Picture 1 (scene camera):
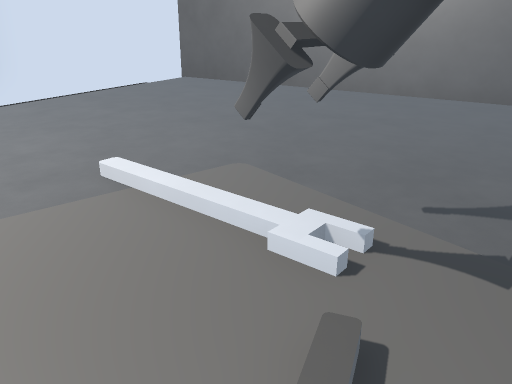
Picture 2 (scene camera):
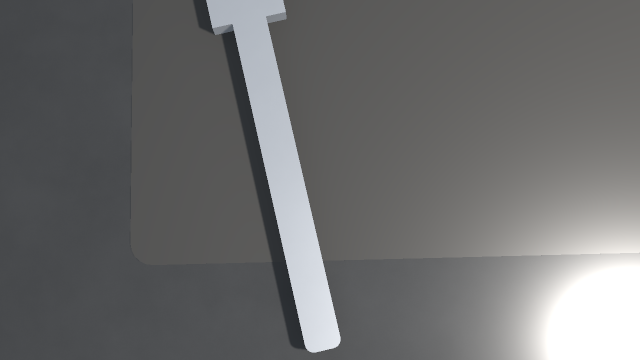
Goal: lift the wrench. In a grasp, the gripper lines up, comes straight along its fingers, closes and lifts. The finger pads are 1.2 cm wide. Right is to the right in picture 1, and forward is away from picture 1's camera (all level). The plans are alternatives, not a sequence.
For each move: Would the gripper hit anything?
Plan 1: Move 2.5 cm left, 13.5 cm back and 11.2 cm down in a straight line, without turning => Yes.
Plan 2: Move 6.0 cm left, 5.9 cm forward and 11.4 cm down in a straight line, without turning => Yes.
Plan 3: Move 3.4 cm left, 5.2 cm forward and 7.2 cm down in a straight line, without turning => No.
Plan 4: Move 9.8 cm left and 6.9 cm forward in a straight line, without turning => No.
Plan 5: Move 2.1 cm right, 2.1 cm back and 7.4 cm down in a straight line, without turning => No.
